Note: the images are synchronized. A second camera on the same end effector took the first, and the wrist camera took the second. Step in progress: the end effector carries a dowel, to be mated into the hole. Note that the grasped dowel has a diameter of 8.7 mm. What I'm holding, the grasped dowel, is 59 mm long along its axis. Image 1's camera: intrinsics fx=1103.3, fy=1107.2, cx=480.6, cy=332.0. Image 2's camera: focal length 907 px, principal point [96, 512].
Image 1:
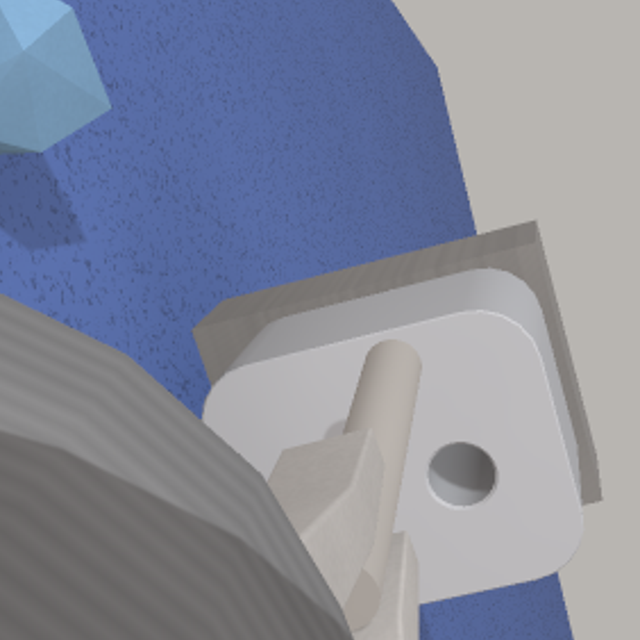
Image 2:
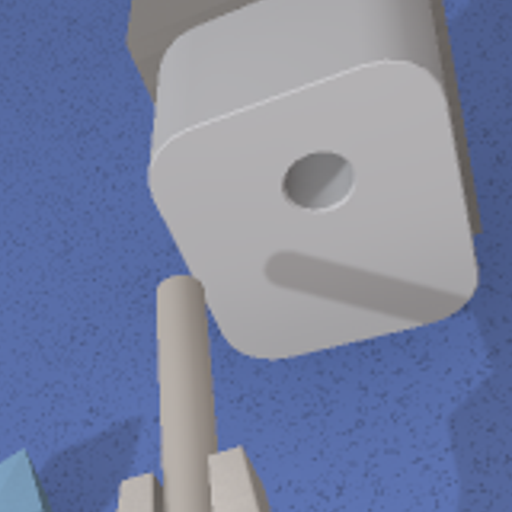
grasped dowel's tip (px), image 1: [393, 366]
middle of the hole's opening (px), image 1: [461, 476]
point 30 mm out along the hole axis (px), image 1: [446, 562]
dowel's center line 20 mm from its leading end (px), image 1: [378, 425]
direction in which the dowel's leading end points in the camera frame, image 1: [0.02, -0.37, 0.93]
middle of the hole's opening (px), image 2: [319, 183]
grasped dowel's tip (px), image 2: [180, 294]
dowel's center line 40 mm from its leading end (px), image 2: [191, 473]
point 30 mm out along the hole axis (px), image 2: [325, 310]
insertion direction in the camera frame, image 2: [0.10, -0.84, 0.53]
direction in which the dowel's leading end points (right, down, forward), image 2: [0.01, -0.82, 0.57]
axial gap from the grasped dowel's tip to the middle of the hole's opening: 14.5 mm
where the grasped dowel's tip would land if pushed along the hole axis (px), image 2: [184, 238]
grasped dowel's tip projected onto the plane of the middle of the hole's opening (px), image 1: [404, 338]

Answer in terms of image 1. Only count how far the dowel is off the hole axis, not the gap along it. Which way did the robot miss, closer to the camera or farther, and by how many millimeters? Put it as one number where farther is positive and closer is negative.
-21.2 mm

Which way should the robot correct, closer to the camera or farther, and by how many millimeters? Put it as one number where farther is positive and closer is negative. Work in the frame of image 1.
+21.2 mm

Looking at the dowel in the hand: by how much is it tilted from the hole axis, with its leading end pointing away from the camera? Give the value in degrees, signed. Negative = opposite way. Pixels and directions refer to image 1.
-5

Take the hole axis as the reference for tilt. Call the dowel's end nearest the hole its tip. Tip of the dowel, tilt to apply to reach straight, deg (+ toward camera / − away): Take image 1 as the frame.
-5°

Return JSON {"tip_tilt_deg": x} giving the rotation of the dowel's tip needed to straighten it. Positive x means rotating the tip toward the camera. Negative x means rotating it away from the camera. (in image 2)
{"tip_tilt_deg": 2}

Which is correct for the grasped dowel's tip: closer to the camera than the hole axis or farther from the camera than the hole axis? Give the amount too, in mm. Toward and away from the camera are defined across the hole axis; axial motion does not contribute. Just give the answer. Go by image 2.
farther, 10.7 mm

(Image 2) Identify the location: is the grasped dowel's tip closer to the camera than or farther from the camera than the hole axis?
farther

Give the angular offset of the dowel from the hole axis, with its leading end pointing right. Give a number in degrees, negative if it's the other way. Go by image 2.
-5

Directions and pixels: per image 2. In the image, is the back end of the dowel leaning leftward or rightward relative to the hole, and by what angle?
Rightward, 5°
